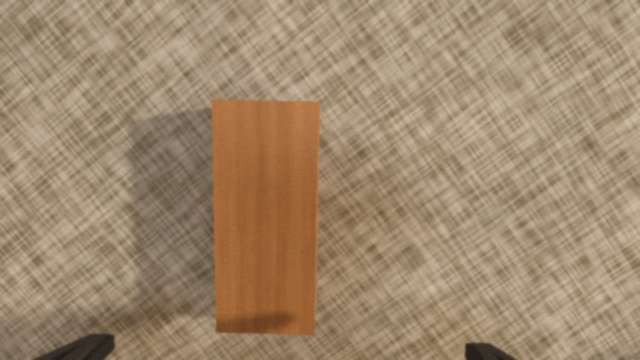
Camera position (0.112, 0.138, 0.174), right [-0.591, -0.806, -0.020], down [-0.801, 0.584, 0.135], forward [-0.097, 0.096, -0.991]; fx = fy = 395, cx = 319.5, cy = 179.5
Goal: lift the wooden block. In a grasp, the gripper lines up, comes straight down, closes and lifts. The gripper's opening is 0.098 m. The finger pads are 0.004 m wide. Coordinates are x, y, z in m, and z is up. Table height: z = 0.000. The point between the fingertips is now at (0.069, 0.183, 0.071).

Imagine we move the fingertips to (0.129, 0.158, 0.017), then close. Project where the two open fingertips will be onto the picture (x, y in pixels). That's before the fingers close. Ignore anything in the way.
(139, 117) and (386, 121)

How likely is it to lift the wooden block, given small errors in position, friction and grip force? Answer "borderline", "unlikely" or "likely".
likely

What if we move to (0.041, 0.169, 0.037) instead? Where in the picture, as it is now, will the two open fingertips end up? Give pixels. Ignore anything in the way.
(242, 327) and (507, 333)

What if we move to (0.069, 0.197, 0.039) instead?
(133, 313) and (402, 319)

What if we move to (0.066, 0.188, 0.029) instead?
(168, 296) and (420, 301)
